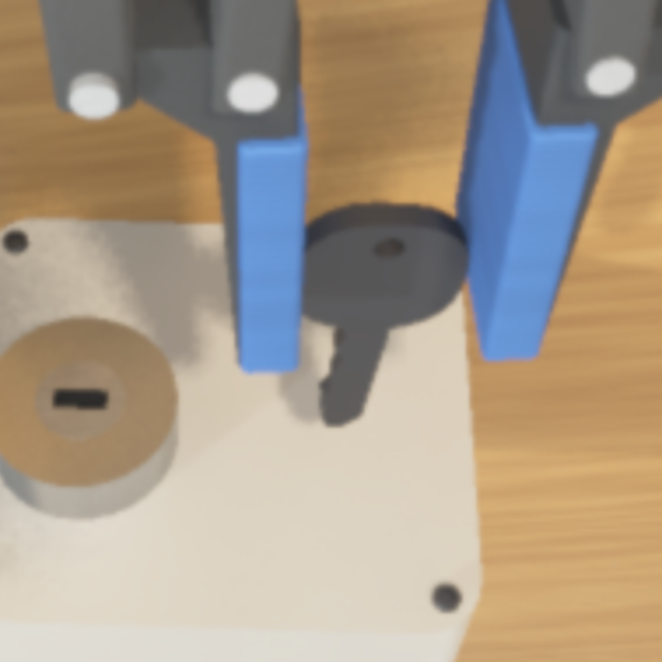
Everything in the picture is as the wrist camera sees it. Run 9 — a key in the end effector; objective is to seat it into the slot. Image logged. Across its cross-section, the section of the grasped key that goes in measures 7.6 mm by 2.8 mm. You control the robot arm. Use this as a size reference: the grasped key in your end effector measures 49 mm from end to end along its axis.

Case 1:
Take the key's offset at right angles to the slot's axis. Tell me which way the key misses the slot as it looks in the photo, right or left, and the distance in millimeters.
Right, 37.8 millimeters

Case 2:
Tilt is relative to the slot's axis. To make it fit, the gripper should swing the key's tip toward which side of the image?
Right

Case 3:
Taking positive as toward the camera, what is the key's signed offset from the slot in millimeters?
+4.9 mm

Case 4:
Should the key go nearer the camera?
No

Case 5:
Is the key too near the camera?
Yes

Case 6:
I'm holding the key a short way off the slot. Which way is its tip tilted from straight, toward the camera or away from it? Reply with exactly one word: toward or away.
toward
